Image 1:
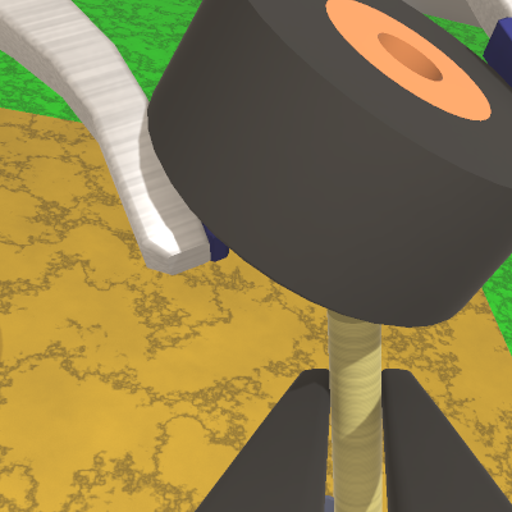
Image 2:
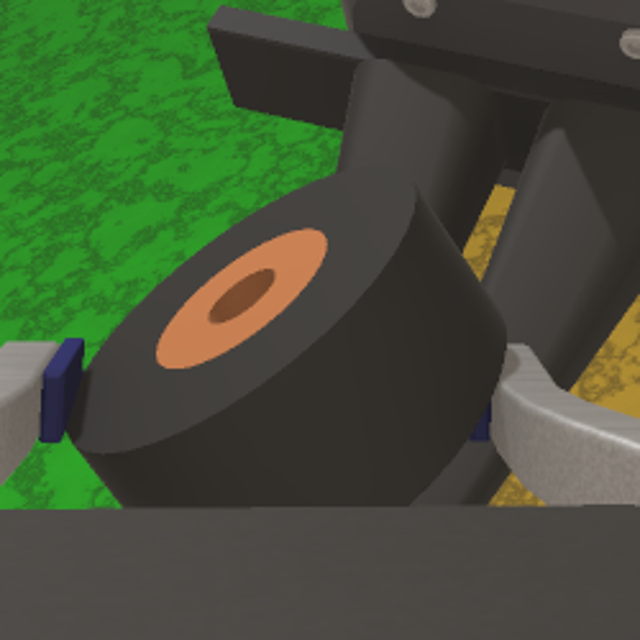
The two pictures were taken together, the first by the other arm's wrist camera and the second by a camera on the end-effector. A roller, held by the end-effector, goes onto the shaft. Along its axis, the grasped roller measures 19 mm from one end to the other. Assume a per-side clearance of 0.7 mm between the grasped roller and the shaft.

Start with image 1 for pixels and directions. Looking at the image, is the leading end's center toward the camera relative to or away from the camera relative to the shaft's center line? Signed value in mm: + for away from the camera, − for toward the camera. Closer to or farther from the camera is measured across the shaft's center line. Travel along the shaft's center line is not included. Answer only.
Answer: -1
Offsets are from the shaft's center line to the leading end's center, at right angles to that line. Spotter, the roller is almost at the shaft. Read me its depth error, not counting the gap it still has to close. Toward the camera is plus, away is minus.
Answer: +1 mm
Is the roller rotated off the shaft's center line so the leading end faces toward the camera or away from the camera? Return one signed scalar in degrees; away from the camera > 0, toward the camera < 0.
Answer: 9
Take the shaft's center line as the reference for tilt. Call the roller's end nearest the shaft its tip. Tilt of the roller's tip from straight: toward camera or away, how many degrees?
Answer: Away, 9°
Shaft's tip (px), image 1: (354, 308)
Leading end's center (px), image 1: (318, 188)
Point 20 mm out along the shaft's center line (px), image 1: (351, 160)
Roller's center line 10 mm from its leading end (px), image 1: (364, 122)
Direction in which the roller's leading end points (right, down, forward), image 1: [-0.53, 0.74, 0.42]
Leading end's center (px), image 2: (340, 432)
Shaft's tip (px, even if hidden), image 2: (320, 523)
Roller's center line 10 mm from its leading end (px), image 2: (289, 361)
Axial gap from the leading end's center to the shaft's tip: 17 mm
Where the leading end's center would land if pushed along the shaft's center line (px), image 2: (356, 521)
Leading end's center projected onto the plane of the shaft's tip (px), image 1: (323, 315)
